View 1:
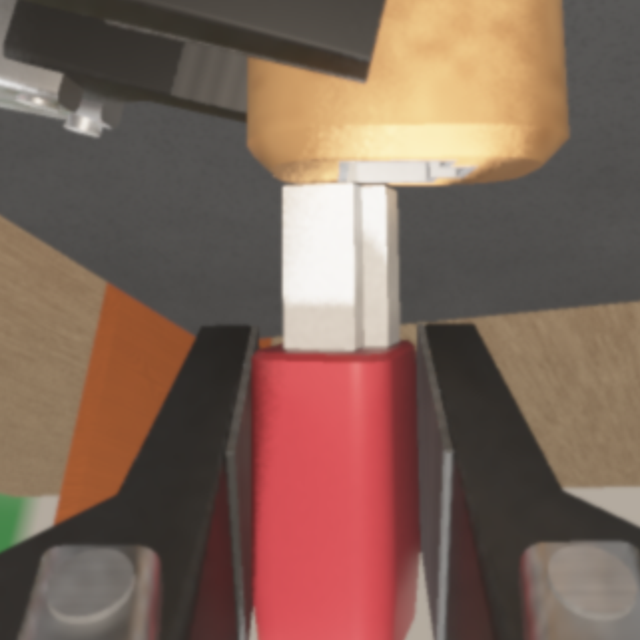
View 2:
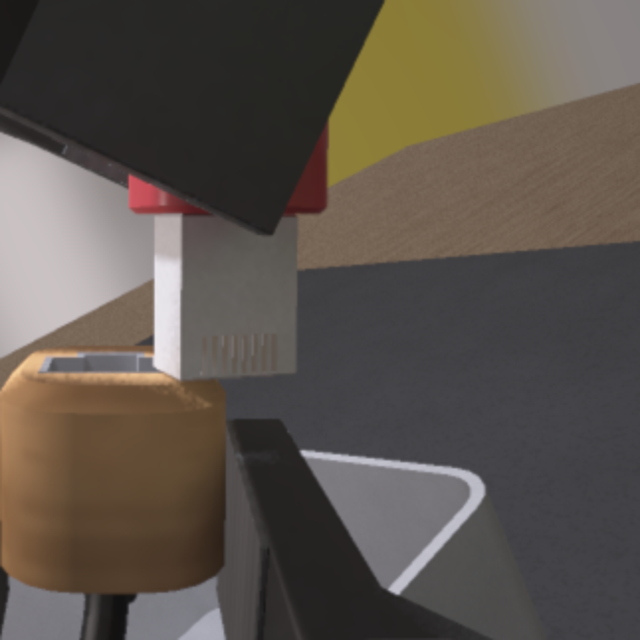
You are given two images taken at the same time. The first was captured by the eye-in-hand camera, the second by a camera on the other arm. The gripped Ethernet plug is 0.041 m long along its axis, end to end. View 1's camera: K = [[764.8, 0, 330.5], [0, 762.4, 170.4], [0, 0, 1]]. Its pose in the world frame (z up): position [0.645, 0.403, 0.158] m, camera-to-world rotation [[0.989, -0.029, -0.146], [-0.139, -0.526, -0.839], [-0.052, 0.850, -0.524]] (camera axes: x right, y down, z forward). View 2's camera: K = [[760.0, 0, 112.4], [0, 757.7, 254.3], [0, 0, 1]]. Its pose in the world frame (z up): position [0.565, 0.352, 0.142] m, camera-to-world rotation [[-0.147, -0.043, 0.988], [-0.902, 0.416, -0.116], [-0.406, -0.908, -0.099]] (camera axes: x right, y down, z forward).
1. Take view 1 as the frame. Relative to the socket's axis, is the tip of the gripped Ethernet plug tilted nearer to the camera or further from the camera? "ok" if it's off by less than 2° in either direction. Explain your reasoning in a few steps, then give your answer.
Tip at x=336, y=189
30 mm back along its center line: x=339, y=509
If it were straight, that would be at x=339, y=510
The difference has a component of 0.5 px further from the camera
At about 3.32 px/mm, that's 0.5 / 3.32 = 0.2 mm
Its rear end leans asin(0.2 / 30) = 0° that way
So: ok
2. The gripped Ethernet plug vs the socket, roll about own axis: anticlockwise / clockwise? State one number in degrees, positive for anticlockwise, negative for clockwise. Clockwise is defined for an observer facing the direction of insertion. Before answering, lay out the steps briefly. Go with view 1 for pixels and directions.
Across its tip, its midline runs from x=293, y=190 to x=379, y=187
Matched to the socket, that would run from x=291, y=189 to x=381, y=188
So it's rolled about 17° anticlockwise
So: 17
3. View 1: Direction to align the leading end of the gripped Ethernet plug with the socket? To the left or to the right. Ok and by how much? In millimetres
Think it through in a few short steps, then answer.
Tip at x=336, y=189, socket at x=391, y=172
Gap along the axis ≈ 0.2 mm
Pushed straight in, it lands at x=336, y=187
Its miss has a component of 55.1 px to the left
Scale that way ≈ 11.01 px/mm
Offset = 55.1 / 11.01 = 5.0 mm
So: right, 5.0 mm
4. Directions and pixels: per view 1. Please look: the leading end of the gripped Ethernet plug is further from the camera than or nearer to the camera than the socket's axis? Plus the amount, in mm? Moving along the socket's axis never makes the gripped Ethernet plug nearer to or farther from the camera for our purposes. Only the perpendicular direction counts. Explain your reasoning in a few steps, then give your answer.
View 1: tip at x=336, y=189, socket at x=391, y=172
View 2: tip at x=223, y=371, socket at x=110, y=364
Let g be the gap along the axis, d the offset away from view 1's camera, and s the offset to the right in view 1
s ≈ -5.0 mm
In view 1 it looks 1.5 mm out along the axis: 0.99 g + 0.13 d + 0.01 s = 1.5
In view 2 it looks 10.7 mm across the axis (right is positive): 1.0 d - 0.04 s = 10.7
Solving: g = 0.2 mm, d = 10.5 mm
So: further, 10.5 mm
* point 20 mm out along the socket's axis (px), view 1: x=396, y=418
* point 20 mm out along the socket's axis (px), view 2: x=110, y=166
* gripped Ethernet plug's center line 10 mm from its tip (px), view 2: x=224, y=266
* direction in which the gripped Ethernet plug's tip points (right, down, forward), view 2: [0.00, 1.00, 0.04]
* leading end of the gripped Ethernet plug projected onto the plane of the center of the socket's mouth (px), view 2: x=223, y=373
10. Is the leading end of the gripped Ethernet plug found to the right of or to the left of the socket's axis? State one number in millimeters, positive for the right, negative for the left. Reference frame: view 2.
11.0
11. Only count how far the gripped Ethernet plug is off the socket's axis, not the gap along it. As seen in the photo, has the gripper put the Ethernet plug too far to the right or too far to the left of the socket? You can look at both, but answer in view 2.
It has put it too far to the right.
